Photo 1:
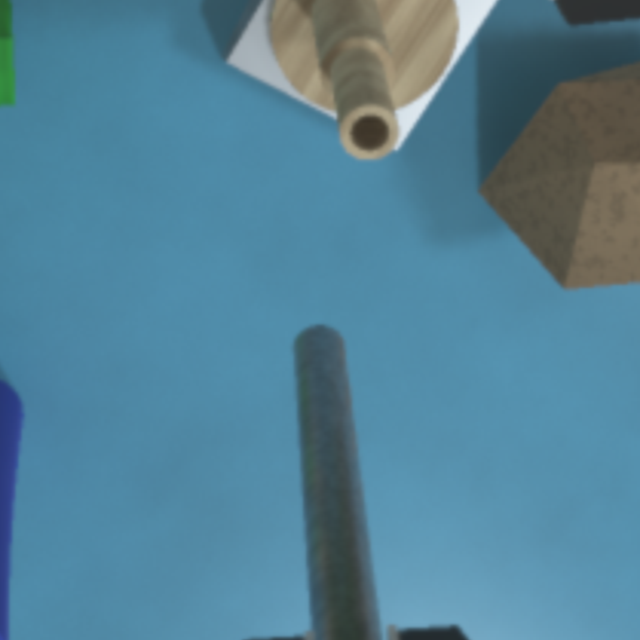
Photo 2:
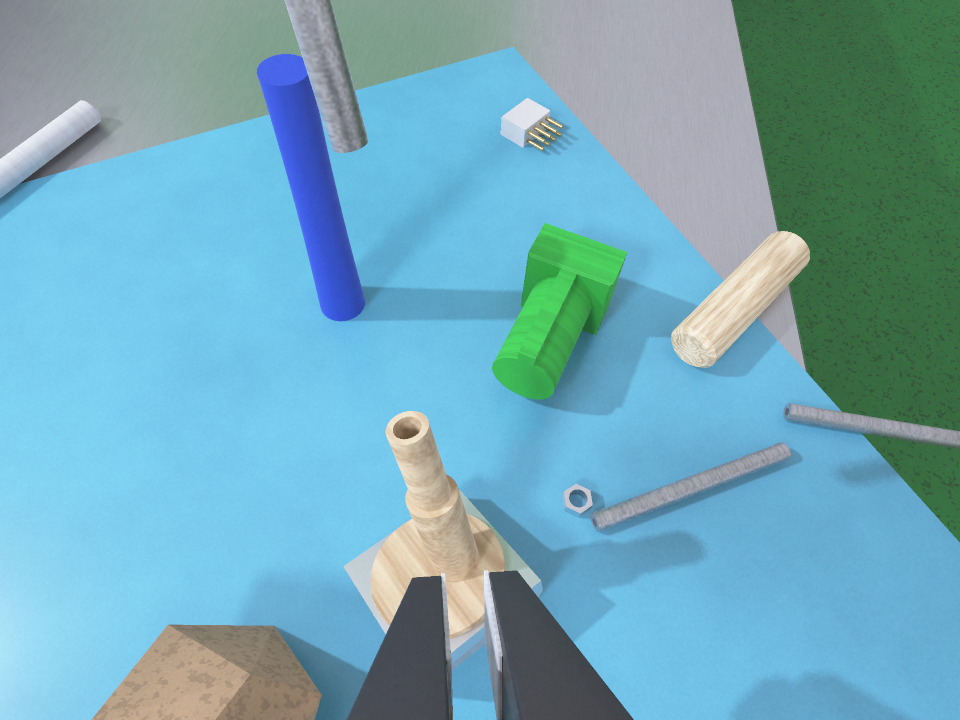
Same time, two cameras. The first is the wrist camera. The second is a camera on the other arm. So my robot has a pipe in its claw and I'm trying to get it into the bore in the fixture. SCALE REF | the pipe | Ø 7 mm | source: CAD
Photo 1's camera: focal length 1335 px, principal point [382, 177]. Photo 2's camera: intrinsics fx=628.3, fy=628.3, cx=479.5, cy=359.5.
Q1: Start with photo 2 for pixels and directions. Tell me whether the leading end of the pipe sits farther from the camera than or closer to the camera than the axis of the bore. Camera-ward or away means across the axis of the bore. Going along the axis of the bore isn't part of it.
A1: farther
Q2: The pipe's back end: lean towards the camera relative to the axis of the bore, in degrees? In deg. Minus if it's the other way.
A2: 1
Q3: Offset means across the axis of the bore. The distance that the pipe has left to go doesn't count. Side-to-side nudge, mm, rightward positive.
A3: -8 mm
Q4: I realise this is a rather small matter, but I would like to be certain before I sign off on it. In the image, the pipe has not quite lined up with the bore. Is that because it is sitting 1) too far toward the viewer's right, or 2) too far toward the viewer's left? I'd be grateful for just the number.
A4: 1
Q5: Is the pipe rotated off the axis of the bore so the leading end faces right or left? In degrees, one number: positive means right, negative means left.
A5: -1
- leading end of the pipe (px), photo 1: [318, 347]
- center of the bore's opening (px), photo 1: [369, 132]
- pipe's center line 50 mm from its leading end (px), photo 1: [344, 614]
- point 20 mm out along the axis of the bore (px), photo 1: [380, 183]
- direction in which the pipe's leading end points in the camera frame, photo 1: [-0.10, -0.42, 0.90]
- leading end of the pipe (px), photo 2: [349, 143]
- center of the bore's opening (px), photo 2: [407, 427]
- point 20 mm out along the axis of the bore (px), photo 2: [385, 369]
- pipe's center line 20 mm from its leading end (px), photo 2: [315, 26]
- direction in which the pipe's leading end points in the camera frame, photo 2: [0.13, 0.71, 0.69]
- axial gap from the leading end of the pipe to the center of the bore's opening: 66 mm
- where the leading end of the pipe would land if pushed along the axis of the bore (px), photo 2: [427, 390]
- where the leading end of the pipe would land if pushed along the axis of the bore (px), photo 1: [299, 139]
